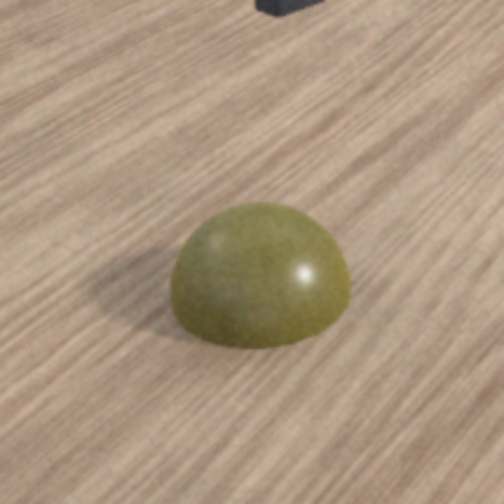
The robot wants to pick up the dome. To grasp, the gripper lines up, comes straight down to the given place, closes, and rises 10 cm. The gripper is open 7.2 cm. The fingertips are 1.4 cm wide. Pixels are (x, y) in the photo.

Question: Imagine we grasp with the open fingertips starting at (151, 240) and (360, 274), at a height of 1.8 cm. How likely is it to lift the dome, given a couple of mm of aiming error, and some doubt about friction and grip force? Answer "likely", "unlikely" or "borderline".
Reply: borderline
